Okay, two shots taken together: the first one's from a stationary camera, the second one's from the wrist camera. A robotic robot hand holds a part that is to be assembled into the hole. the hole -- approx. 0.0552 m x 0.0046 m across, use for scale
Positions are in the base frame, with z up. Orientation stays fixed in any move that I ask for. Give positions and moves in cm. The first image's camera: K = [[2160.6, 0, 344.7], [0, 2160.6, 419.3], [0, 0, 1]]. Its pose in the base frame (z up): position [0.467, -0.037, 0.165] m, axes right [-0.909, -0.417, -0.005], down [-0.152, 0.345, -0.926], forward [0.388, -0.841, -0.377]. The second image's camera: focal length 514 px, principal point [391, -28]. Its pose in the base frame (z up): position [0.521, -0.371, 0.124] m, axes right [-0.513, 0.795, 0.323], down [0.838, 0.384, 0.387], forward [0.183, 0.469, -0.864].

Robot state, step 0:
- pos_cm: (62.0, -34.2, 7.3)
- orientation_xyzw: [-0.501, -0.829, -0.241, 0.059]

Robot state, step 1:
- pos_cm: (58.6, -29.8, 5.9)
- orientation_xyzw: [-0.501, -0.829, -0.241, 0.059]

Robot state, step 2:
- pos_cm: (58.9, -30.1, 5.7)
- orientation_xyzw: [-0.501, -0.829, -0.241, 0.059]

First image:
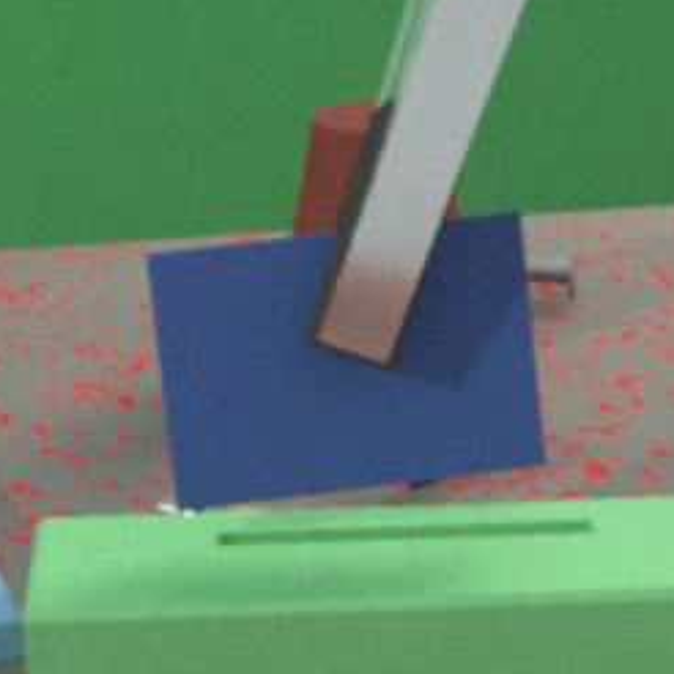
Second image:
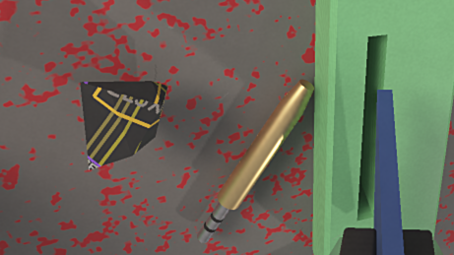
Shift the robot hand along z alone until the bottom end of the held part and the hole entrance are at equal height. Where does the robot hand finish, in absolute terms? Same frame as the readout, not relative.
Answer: (58.9, -30.1, 4.9)
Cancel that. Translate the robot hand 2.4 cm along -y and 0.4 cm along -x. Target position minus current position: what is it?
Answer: (-0.4, -2.4, 0.0)
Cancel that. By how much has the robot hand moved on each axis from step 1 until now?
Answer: (0.3, -0.3, -0.2)
